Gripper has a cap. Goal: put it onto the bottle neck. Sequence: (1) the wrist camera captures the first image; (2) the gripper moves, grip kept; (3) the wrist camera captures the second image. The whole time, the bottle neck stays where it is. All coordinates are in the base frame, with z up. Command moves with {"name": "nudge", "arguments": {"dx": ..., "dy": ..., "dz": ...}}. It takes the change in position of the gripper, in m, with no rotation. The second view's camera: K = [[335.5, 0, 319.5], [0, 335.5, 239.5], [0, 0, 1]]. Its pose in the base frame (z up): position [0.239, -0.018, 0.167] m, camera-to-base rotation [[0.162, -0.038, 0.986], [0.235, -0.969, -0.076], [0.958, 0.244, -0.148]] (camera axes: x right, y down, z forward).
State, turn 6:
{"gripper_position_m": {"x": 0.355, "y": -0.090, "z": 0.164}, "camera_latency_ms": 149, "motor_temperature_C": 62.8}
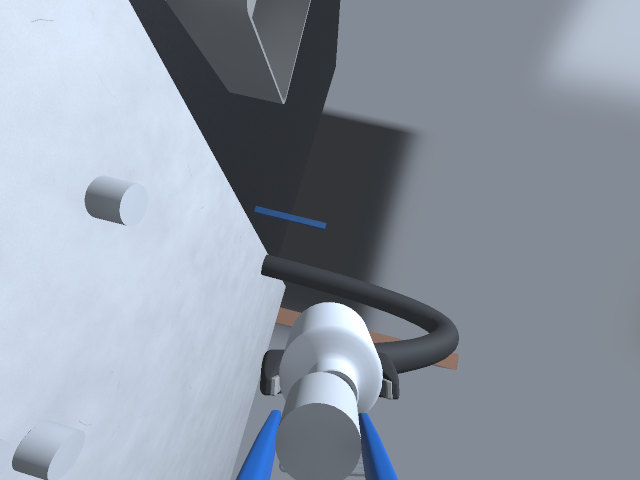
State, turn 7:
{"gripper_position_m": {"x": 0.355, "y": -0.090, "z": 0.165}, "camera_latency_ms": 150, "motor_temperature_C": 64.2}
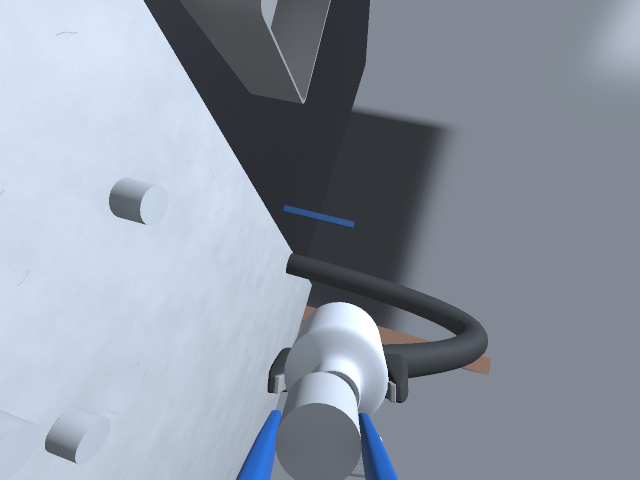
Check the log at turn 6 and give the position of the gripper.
{"x": 0.355, "y": -0.090, "z": 0.164}
